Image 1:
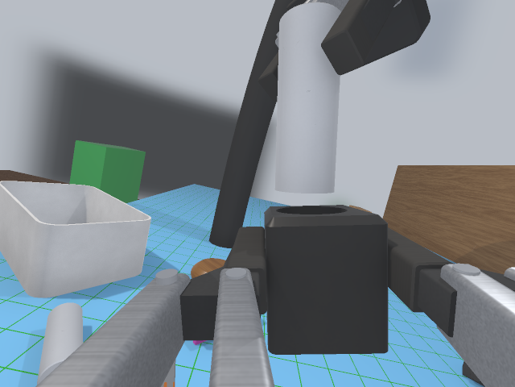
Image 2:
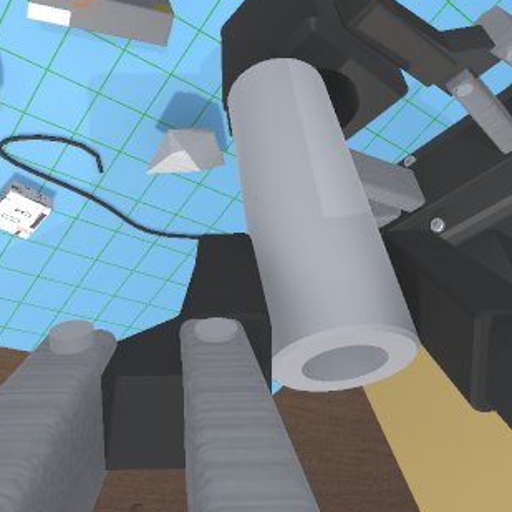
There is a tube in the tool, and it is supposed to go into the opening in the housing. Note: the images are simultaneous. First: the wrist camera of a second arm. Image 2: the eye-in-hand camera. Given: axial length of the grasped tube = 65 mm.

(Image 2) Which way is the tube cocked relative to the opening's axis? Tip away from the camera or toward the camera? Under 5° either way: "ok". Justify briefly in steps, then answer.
If it were straight, the tube would be seen about 40° from end-on
It's seen about 41° from end-on
Its back end leans 41 - 40 = 1° away from the camera, so its tip points toward the camera
Answer: ok

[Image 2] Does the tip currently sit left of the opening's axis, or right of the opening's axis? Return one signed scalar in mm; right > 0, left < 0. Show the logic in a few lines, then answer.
Tip at (276, 99), opening at (311, 106)
Gap along the axis ≈ 6.5 mm
Pushed straight in, it lands at (274, 82)
Its miss has a component of 32.9 px left
Scale that way ≈ 3.92 px/mm
Offset = 32.9 / 3.92 = 8.4 mm
Answer: -8.4

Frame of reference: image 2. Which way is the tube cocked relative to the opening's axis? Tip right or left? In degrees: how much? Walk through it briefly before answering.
Tip at (276, 99)
50 mm back along its center line: (323, 279)
If it were straight, that would be at (301, 280)
The difference has a component of 21.2 px right
At about 5.72 px/mm, that's 21.2 / 5.72 = 3.7 mm
Its back end leans asin(3.7 / 50) = 4° that way, so its tip points left
Answer: left, 4°

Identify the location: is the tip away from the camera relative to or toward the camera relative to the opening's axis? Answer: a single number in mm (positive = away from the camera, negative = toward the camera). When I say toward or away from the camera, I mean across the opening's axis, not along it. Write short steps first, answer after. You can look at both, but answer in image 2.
Image 2: tip at (276, 99), opening at (311, 106)
Image 1: tip at (303, 190), opening at (310, 209)
Let g be the gap along the axis, d the offset away from image 2's camera, and s the offset to the right in image 2
s ≈ -8.4 mm
In image 2 it looks -3.8 mm out along the axis: 0.66 g + 0.75 d + 0.03 s = -3.8
In image 1 it looks 7.9 mm out along the axis: 0.99 g - 0.1 d - 0.05 s = 7.9
Solving: g = 6.5 mm, d = -10.5 mm
Answer: -10.5
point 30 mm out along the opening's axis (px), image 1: (309, 125)
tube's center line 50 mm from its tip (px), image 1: (308, 62)
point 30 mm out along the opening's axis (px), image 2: (330, 194)
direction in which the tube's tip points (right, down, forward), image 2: [-0.09, -0.72, 0.69]
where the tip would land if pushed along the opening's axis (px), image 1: (304, 206)

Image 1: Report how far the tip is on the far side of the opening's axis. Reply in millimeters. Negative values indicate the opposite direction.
13.2
